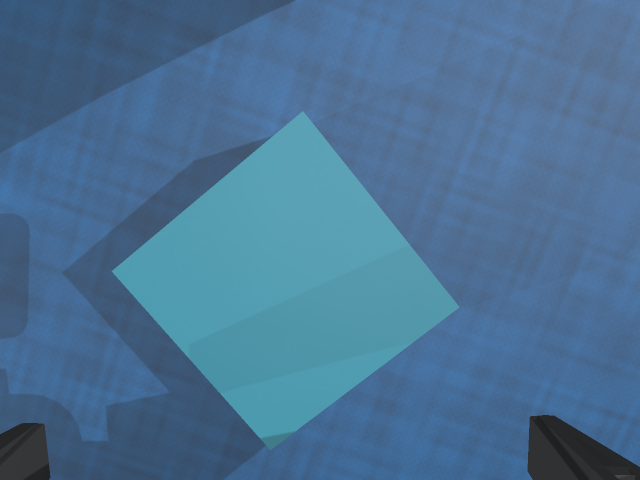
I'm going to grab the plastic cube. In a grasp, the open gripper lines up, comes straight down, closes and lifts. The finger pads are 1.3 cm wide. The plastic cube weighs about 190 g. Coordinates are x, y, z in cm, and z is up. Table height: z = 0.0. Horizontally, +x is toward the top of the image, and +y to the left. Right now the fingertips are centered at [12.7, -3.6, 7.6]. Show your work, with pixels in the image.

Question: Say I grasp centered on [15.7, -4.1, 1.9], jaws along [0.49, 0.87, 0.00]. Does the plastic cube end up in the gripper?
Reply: Open fingertips: [165, 174] and [456, 336]
Their height above the table: 1.9 cm
Way in: clear.
The fingers overlap it by 4.0 cm from their tips.
Width at the pads: 6.7 cm
Once gripped, the pads press on it about 20° from head-on.
Weight: about 190 g
Center of mass: [293, 264], 0.4 cm horizontally from the middle of where it's gripped
The pads can hold that.
Answer: Yes
